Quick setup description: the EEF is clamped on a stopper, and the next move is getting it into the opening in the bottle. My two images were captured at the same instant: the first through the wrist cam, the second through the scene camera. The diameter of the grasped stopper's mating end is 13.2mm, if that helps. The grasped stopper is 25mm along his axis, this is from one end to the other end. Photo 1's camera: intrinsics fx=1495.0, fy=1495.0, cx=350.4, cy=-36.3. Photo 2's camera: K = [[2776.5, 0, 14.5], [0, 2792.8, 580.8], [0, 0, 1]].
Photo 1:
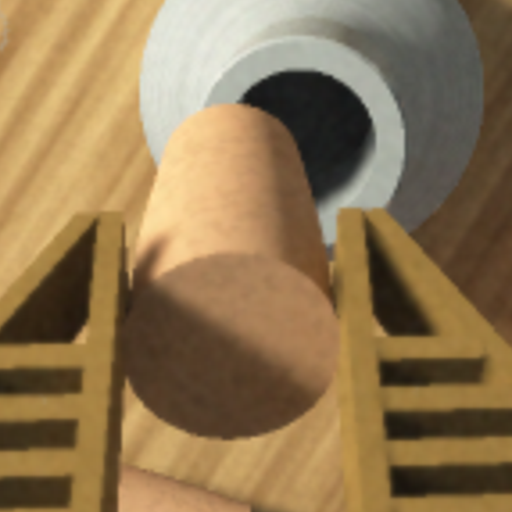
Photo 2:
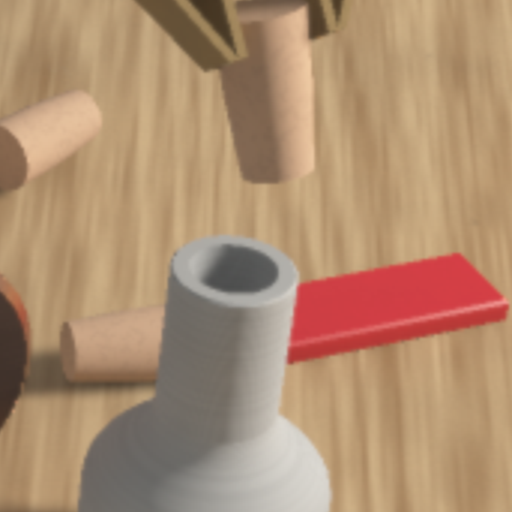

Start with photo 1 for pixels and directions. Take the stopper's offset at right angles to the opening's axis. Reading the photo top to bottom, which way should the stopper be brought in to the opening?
Toward the bottom
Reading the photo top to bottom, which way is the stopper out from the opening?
Toward the top
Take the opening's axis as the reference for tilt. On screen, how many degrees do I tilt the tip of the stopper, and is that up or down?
18°, down
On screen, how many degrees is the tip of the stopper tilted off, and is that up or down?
18°, up
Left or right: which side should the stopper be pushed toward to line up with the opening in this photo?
right
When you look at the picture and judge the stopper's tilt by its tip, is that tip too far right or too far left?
The tip is too far left.
